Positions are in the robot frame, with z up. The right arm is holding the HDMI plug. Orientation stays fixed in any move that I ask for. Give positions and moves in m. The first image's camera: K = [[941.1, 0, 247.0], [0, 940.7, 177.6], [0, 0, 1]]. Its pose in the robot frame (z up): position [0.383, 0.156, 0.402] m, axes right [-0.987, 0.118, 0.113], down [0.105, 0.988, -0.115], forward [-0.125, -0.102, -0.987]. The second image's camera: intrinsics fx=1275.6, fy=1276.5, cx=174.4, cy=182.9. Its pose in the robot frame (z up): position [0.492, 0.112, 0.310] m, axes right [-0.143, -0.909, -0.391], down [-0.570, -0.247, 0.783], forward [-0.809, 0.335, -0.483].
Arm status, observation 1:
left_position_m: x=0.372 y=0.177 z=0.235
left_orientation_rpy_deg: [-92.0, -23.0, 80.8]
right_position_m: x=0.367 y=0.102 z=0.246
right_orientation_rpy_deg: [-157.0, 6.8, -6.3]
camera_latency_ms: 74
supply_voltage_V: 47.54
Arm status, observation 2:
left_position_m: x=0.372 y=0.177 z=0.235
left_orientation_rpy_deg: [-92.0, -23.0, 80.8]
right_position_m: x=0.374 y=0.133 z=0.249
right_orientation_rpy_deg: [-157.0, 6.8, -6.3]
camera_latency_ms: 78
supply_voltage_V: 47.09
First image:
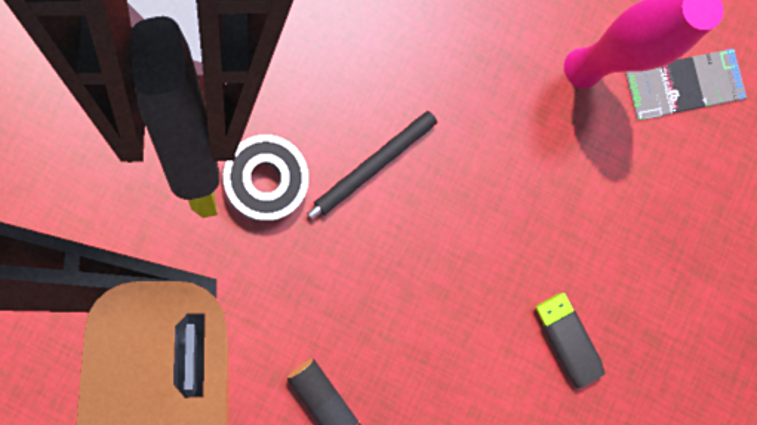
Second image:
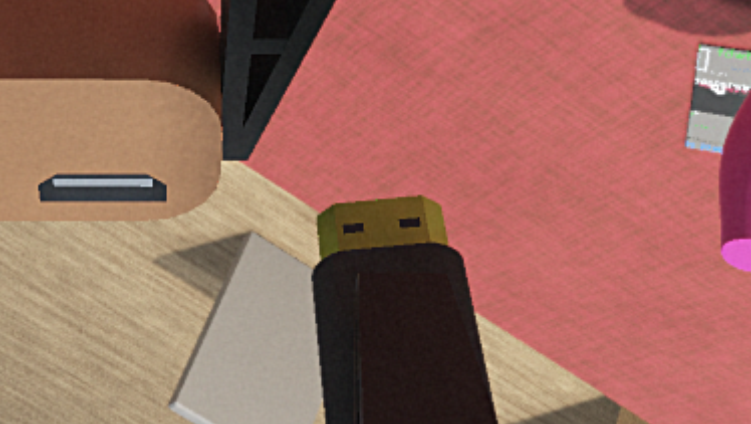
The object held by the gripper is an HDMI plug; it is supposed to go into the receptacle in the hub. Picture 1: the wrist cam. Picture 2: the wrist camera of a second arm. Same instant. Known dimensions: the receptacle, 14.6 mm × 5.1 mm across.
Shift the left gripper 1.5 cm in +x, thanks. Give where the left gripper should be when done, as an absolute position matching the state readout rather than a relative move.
x=0.387 y=0.177 z=0.235
